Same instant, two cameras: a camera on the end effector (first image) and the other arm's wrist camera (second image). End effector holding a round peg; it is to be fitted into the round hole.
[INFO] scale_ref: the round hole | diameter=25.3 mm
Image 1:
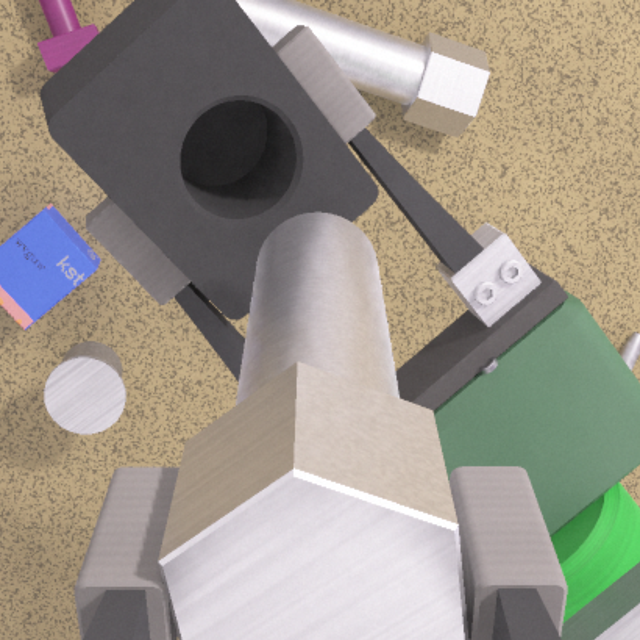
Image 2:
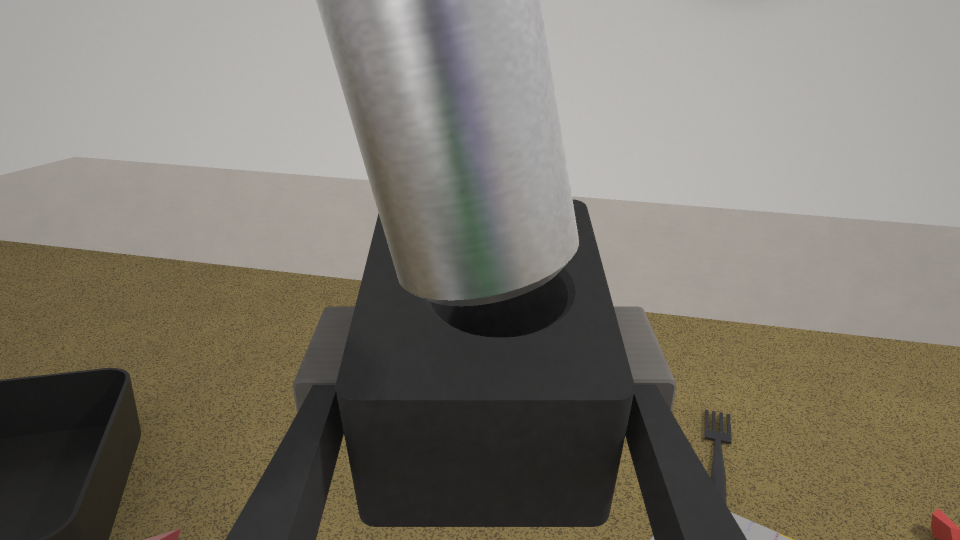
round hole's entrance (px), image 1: (240, 162)
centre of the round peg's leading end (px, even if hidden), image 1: (317, 268)
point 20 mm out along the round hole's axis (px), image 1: (262, 189)
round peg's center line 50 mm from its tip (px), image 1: (317, 372)
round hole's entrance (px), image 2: (498, 286)
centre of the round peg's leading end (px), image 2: (490, 267)
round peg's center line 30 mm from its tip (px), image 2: (439, 42)
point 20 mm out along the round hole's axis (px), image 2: (500, 189)
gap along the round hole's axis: 19 mm
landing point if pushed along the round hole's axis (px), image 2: (489, 368)
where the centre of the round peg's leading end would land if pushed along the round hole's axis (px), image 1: (293, 238)
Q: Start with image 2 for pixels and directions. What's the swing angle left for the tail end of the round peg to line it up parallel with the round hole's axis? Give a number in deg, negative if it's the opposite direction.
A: -12
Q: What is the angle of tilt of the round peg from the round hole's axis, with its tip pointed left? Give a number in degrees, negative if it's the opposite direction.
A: -12
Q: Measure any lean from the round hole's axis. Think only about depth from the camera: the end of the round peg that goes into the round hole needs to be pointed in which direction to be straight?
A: Away from the camera
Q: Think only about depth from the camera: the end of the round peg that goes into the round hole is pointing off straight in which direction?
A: Toward the camera
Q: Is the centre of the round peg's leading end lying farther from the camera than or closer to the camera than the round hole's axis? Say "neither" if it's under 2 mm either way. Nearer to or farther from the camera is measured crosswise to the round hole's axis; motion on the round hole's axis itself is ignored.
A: closer
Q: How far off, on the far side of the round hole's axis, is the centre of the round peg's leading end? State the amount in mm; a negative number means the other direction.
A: -21
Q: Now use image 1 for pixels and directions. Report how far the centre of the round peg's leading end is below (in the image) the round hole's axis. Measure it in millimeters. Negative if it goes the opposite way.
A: +18
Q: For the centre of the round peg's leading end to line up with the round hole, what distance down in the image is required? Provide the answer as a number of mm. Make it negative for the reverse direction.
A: -18
